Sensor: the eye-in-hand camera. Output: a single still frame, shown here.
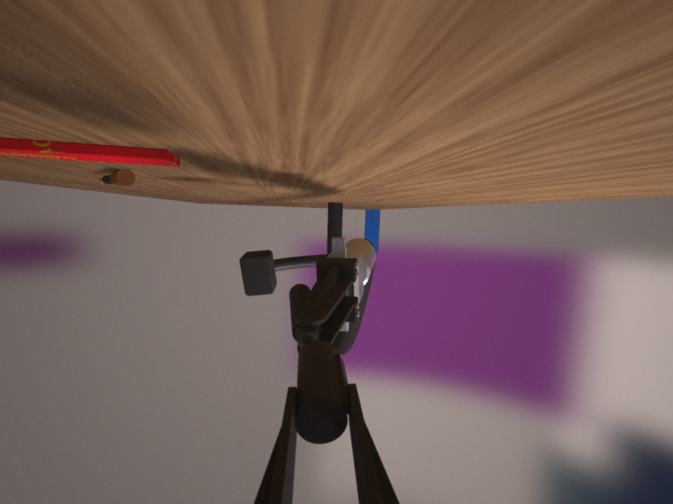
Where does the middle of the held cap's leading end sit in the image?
(317, 357)
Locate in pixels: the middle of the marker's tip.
(309, 349)
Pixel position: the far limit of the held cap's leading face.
(320, 374)
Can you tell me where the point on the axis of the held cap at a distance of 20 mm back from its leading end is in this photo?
(319, 381)
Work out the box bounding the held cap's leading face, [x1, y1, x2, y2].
[298, 339, 336, 374]
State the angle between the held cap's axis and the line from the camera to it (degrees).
31
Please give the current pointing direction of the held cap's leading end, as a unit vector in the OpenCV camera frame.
[-0.10, -0.23, 0.97]
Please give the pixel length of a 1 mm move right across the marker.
1.8
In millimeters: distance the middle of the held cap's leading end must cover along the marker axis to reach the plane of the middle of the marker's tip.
22 mm
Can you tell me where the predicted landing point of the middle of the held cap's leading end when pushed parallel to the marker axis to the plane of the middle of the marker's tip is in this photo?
(313, 337)
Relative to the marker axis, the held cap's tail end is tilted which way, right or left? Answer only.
Left
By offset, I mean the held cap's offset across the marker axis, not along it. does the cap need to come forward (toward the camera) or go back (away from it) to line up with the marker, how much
back, 7 mm
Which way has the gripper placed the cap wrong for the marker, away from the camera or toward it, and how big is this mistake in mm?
Toward the camera, 7 mm.
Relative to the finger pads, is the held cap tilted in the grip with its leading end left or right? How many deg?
2° left
